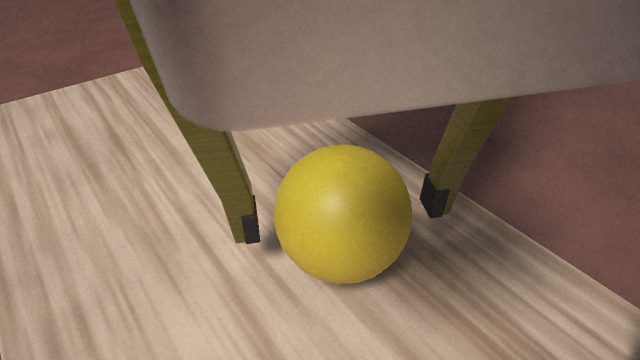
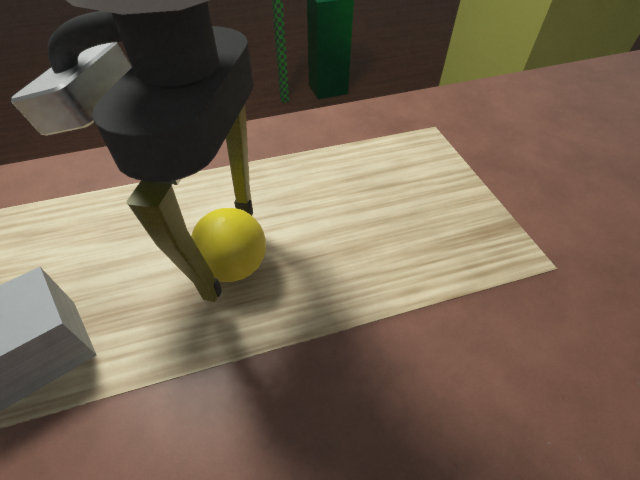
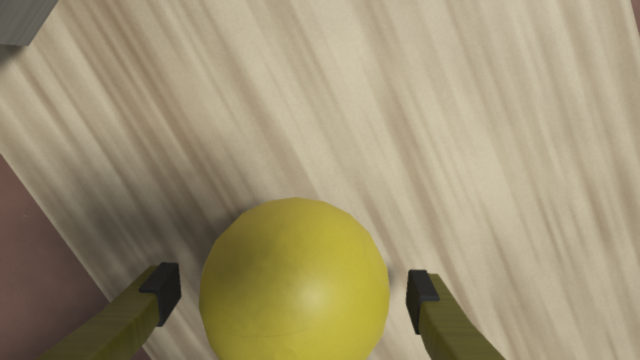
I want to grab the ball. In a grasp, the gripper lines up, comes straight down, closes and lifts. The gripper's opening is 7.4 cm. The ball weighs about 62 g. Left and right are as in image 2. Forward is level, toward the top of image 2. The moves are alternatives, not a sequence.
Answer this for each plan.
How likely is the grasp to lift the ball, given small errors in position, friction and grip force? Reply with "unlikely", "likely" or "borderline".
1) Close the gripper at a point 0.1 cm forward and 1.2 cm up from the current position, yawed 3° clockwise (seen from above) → borderline
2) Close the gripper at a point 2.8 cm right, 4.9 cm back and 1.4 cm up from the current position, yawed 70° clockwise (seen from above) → unlikely
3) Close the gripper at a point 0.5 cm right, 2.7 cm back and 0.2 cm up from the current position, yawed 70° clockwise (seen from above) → unlikely
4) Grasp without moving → likely
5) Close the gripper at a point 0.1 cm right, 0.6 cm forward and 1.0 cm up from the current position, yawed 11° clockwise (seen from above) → likely
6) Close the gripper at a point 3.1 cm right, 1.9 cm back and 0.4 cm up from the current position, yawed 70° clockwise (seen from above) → unlikely
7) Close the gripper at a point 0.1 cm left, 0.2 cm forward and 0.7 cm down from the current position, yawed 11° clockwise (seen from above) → likely
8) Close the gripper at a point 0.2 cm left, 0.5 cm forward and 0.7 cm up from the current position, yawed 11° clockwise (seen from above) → likely
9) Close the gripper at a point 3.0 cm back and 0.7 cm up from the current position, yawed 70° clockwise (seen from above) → unlikely
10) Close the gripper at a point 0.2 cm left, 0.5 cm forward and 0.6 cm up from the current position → likely
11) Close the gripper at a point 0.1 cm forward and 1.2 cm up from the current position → likely
